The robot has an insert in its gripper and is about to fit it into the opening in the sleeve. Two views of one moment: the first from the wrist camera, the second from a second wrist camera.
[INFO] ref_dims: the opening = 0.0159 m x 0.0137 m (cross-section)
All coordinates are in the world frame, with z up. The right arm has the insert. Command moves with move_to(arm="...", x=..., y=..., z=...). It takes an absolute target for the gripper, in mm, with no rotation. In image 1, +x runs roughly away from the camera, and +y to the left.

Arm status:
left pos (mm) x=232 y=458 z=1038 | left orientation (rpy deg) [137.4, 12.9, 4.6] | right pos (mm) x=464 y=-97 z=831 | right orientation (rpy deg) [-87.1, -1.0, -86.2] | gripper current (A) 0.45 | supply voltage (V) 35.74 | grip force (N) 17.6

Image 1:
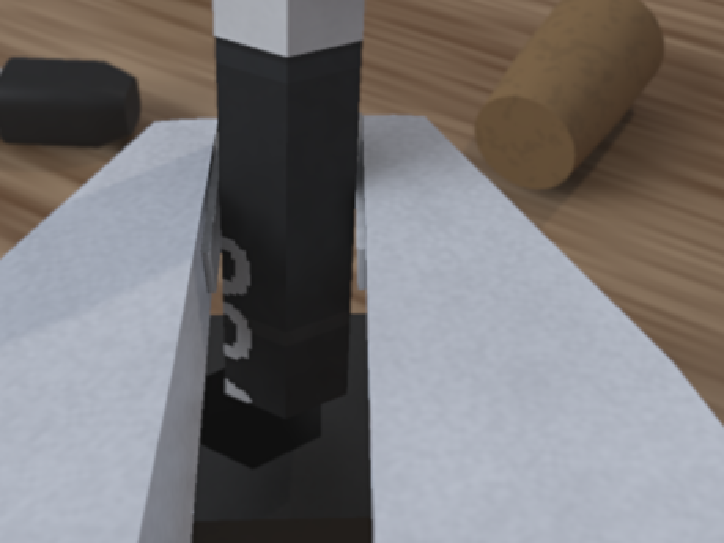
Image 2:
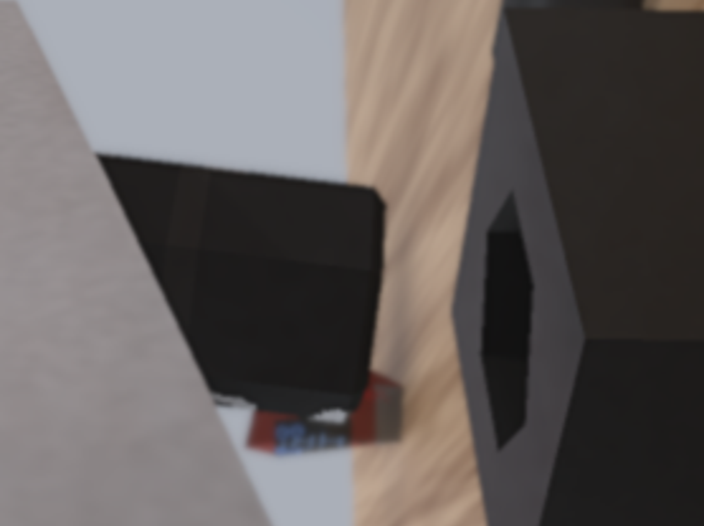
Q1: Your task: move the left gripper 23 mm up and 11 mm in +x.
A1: move_to(arm="left", x=243, y=458, z=1061)

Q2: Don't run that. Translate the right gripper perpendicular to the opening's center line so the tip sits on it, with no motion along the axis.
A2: move_to(arm="right", x=466, y=-93, z=831)
